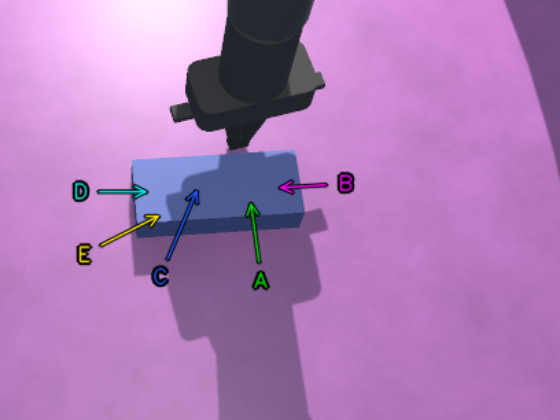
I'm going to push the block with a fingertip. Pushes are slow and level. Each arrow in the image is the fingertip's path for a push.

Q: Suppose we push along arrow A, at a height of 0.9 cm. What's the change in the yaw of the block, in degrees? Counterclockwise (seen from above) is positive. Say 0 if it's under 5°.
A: 18
